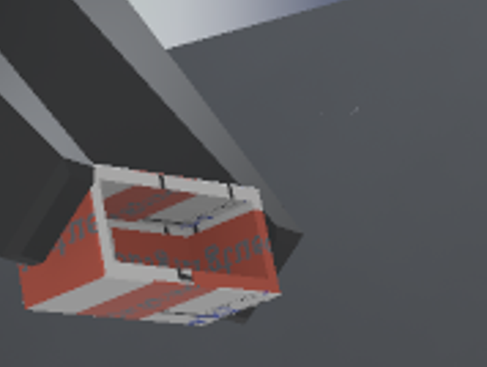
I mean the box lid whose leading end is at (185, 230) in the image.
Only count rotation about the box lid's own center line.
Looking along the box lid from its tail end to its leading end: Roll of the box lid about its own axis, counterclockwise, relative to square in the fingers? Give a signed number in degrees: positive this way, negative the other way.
-7

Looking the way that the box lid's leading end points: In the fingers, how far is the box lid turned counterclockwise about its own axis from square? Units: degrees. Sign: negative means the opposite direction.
-7
